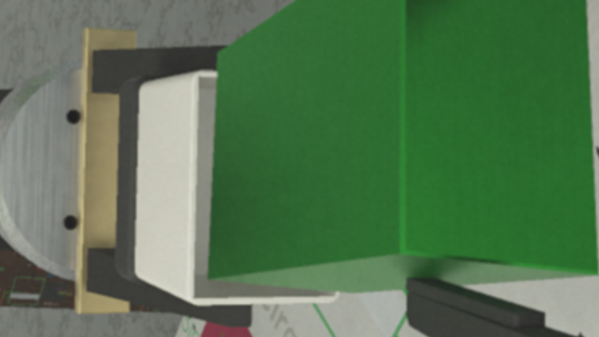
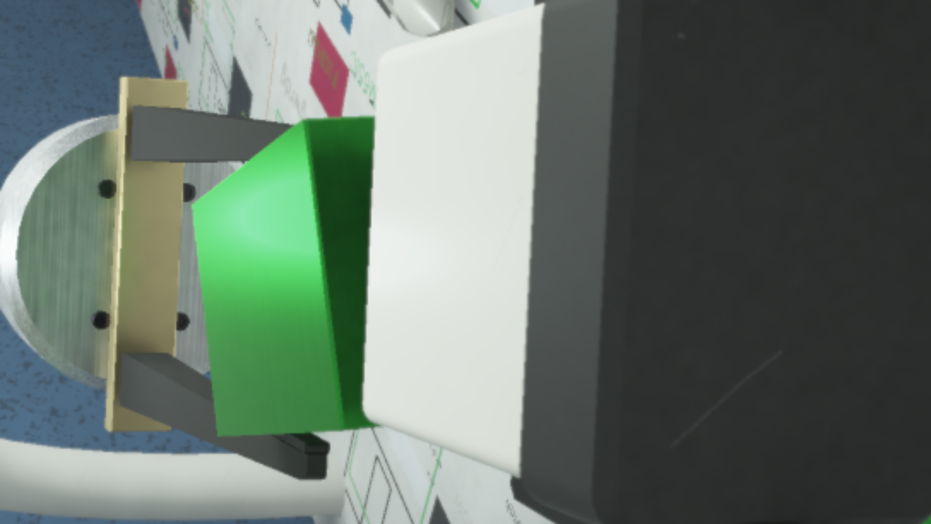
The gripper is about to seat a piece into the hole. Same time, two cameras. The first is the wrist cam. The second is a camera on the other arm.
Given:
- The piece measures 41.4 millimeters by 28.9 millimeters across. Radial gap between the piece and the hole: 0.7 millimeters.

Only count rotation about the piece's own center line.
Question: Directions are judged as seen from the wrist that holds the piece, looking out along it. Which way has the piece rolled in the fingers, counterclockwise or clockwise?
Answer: clockwise

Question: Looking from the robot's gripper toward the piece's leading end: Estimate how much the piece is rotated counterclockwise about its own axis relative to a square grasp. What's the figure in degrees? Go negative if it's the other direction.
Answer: -6

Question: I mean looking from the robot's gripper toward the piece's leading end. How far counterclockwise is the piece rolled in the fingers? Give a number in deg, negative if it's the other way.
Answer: -6
